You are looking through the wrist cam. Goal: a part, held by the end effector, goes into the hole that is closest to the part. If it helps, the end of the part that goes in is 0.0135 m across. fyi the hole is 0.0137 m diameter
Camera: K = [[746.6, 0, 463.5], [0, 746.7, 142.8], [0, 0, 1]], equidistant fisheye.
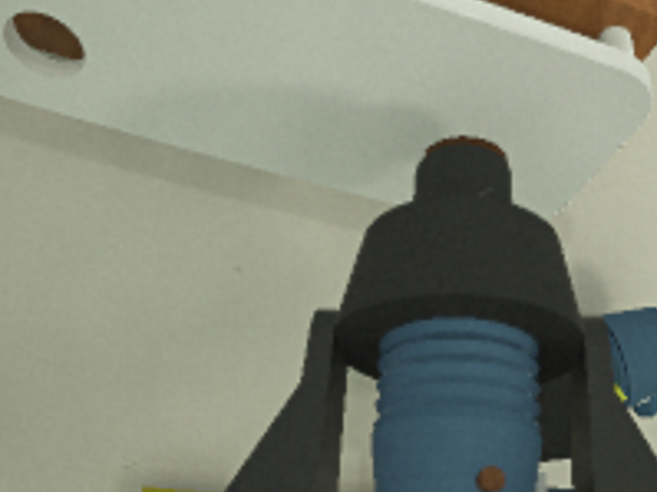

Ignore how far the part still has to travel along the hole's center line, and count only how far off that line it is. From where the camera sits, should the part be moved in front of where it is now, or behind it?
behind

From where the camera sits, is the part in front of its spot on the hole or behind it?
in front
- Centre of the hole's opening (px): (464, 163)
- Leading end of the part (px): (463, 172)
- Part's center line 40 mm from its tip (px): (456, 456)
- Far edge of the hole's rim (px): (464, 189)
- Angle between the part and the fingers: 0°
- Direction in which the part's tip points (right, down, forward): [0.02, -0.78, 0.63]
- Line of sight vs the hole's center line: 53°
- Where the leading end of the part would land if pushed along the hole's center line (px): (464, 127)
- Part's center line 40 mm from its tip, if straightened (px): (456, 456)
